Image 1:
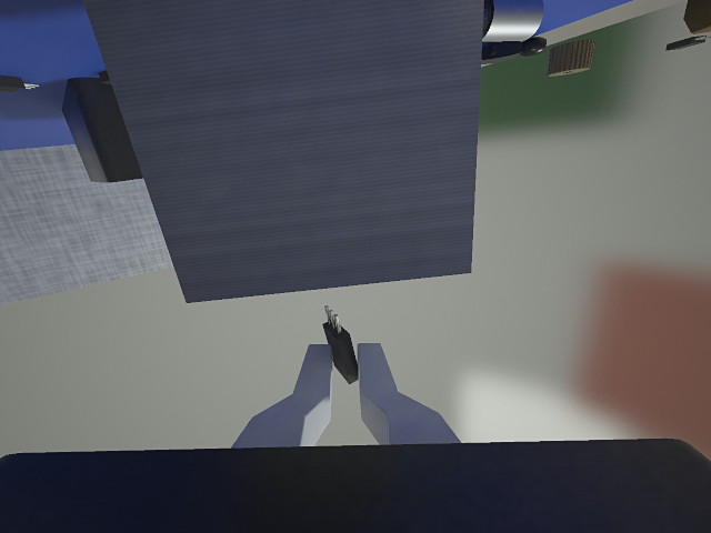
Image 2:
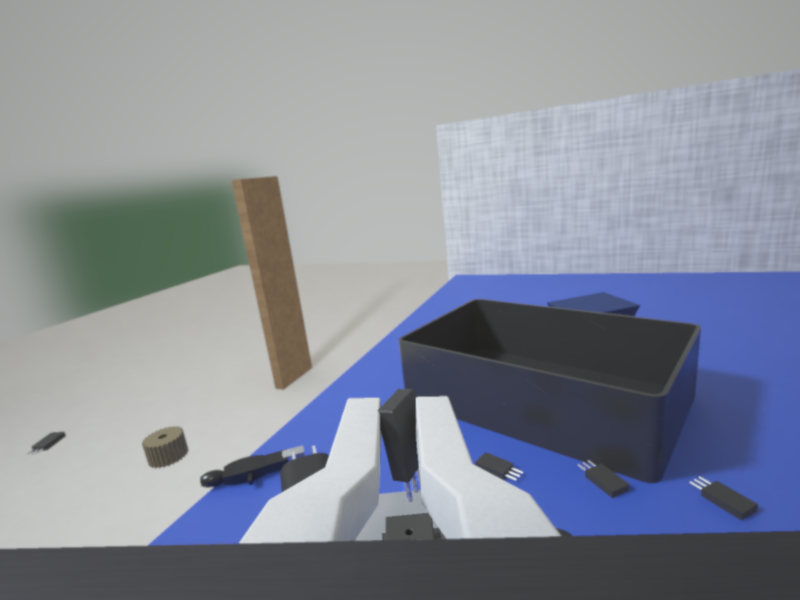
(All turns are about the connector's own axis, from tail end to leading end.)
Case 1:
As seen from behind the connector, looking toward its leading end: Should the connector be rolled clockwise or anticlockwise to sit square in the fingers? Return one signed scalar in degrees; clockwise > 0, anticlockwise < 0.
-27
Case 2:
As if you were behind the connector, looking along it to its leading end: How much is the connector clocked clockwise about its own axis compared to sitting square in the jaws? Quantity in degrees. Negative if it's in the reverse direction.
27
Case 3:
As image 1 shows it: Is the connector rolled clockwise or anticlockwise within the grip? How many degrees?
anticlockwise, 27°
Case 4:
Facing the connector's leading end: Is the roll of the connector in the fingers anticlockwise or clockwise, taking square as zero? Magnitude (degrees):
anticlockwise, 27°
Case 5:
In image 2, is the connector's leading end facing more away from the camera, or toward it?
away
